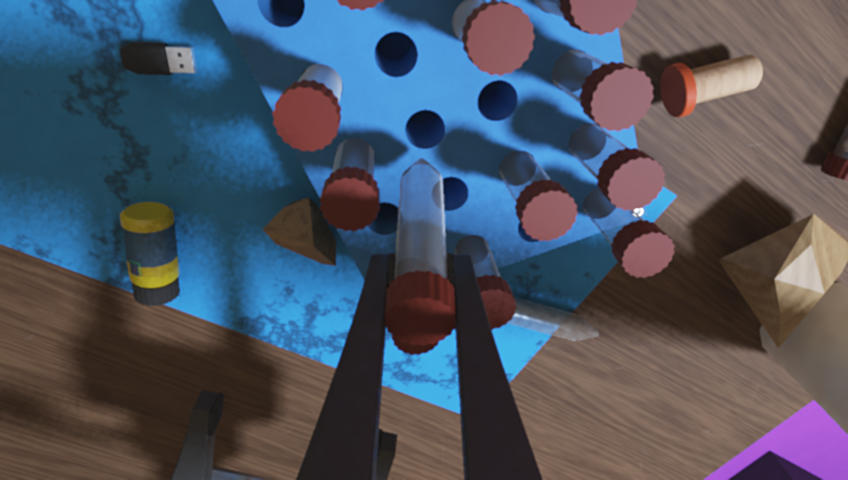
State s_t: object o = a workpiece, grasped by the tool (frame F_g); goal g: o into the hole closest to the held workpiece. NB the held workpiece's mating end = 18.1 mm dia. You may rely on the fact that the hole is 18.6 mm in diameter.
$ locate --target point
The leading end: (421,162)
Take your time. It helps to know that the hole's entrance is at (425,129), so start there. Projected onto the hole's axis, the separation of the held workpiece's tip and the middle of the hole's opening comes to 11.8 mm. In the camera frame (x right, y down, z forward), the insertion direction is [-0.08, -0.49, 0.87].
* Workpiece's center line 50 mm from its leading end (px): (421,232)
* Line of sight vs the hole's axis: 18°
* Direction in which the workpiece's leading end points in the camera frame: [0.00, -0.65, 0.76]
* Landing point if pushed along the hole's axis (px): (419,153)
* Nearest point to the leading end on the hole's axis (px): (427,137)
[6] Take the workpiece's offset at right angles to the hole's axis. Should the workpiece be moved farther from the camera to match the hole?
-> No
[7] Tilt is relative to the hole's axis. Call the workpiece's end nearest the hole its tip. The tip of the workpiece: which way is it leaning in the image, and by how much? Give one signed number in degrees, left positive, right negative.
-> -7°
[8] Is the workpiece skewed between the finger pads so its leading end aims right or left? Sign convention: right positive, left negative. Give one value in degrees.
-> 0
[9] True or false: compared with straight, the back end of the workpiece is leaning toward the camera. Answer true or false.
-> false
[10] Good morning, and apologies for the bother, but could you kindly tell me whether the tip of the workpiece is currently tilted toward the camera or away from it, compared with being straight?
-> Toward
